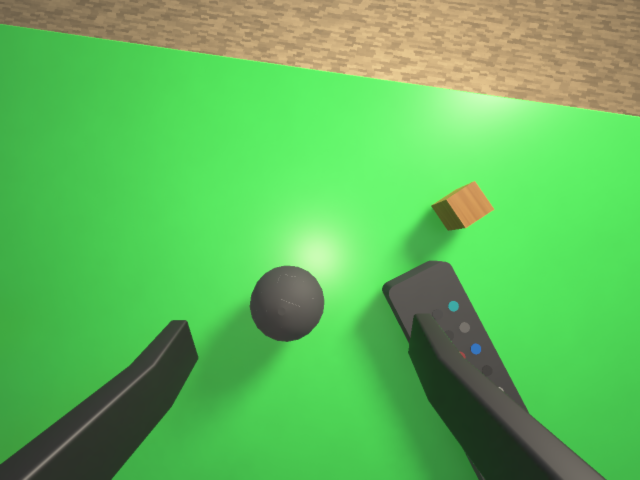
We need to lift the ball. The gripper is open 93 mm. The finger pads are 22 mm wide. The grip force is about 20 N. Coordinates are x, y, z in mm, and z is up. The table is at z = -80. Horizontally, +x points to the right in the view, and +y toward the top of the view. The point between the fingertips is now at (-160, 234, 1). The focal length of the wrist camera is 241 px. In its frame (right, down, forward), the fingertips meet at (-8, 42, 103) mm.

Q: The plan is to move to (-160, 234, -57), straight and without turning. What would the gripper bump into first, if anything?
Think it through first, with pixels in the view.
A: Path of the gripper's tip: (301, 337) to (309, 305)
Height above the table: 81 mm to 23 mm
Nothing is in the way.
Answer: Nothing

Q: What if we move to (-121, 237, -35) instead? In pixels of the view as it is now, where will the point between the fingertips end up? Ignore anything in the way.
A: (374, 308)

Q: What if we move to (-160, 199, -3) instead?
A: (302, 416)

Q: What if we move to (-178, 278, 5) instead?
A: (258, 233)

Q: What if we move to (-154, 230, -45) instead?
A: (317, 316)
